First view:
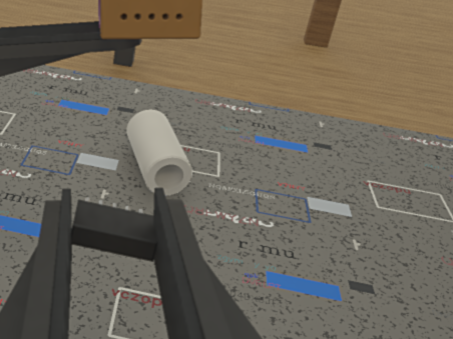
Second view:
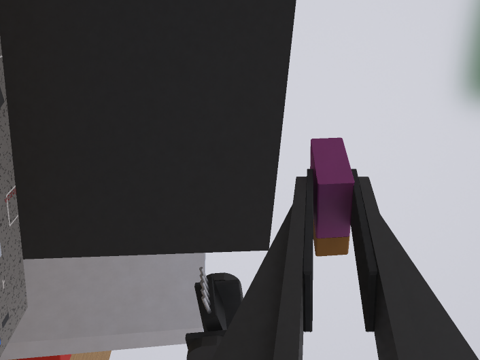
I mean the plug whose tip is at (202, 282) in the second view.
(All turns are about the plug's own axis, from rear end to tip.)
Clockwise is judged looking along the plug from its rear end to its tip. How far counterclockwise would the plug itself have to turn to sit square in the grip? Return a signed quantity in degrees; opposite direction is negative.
12
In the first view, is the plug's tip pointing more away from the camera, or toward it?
away
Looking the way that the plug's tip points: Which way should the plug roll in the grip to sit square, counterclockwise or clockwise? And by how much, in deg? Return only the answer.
12° counterclockwise
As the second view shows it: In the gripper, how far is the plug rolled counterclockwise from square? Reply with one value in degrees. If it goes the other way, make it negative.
12
